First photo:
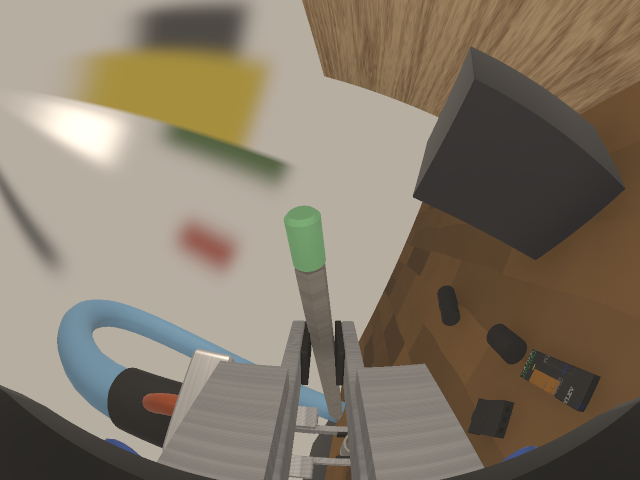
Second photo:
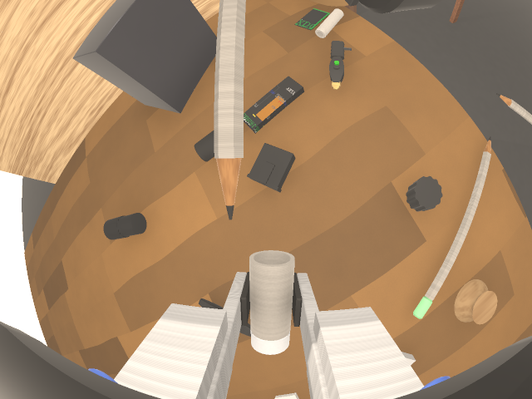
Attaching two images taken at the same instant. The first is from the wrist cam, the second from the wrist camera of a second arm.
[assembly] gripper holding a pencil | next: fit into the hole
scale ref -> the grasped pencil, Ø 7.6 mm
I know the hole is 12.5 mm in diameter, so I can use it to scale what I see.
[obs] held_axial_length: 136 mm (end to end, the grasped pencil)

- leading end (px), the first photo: [337, 420]
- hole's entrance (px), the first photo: [355, 442]
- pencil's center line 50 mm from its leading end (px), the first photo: [331, 389]
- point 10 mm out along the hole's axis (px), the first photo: [357, 439]
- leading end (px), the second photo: [230, 219]
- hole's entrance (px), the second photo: [272, 257]
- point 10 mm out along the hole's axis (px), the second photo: [272, 228]
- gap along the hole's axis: 15.4 mm
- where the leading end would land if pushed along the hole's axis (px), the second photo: [232, 272]
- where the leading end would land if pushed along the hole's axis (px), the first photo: [335, 426]

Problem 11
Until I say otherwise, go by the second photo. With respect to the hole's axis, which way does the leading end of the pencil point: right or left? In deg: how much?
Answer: right, 1°

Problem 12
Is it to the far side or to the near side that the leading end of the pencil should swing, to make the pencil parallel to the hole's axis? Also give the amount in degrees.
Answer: near side, 6°

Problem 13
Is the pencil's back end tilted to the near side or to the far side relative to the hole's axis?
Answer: near side

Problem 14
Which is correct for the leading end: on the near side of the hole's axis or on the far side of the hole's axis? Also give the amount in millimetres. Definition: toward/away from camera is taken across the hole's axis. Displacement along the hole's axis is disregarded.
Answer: near side, 11.9 mm

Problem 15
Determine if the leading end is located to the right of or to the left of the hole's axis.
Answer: left

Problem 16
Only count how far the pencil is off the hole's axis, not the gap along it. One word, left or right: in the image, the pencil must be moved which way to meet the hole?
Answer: right

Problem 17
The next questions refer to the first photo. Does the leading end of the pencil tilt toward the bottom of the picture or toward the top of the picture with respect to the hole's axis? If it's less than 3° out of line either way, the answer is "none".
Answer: none

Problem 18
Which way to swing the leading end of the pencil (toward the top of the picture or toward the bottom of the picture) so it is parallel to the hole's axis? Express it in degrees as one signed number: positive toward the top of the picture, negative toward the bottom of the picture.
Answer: 1

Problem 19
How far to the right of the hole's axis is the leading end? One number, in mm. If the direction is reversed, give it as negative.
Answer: -11.9
